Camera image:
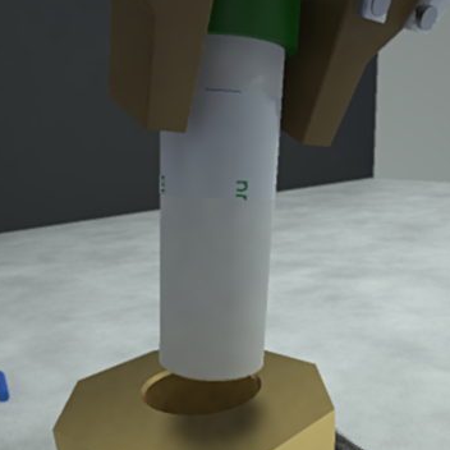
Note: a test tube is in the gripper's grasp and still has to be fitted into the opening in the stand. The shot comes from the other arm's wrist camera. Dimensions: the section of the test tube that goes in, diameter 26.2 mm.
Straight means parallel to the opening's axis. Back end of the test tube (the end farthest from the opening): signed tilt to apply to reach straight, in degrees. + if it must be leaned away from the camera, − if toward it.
-3.7°
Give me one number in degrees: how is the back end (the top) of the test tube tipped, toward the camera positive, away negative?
-3.7°
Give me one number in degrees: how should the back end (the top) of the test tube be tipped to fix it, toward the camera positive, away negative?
+3.7°
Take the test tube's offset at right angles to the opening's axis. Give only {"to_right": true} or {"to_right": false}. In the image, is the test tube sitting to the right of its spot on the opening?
{"to_right": true}
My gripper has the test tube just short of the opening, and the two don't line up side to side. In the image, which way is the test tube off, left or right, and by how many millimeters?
Right, 3 mm
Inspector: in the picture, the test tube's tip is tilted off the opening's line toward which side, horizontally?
Left
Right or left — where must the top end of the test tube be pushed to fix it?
It must be pushed to the left.
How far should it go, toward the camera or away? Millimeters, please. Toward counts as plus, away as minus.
-4 mm
